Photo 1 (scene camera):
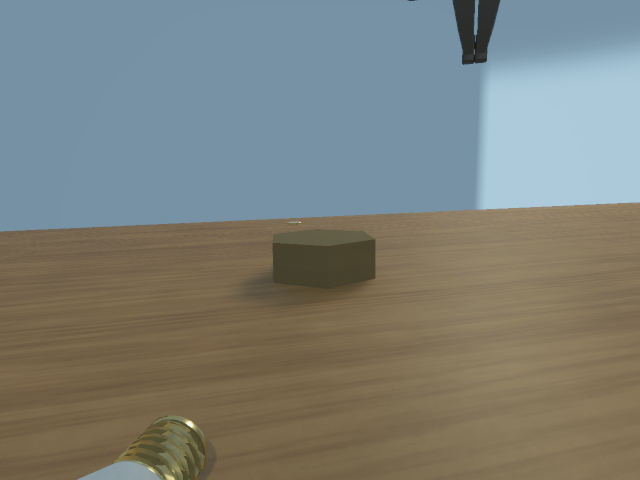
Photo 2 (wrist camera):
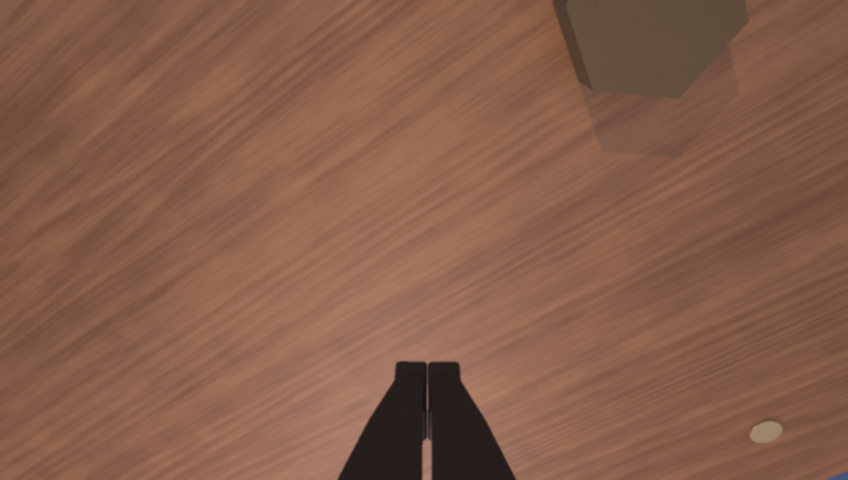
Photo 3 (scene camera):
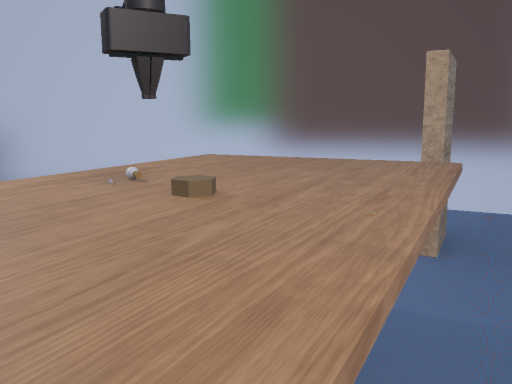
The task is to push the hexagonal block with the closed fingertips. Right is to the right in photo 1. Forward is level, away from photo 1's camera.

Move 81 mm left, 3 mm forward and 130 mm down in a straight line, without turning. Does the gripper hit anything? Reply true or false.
false
